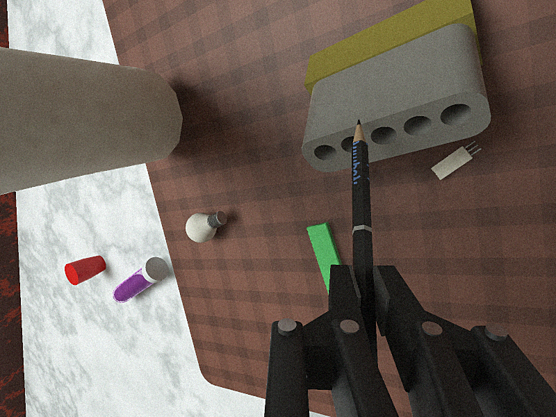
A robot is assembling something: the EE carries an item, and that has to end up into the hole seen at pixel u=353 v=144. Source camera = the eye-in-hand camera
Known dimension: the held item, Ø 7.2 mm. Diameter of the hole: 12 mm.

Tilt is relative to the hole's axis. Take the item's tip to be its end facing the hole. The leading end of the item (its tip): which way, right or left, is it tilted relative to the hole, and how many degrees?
Left, 4°

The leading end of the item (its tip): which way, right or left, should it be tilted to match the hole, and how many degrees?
Right, 4°

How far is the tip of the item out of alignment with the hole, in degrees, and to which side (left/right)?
4 degrees, left

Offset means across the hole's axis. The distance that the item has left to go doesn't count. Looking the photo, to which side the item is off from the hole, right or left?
Right

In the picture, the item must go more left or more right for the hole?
More left

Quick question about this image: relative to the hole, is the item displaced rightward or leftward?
It's displaced rightward.

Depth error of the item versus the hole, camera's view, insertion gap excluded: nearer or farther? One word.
nearer
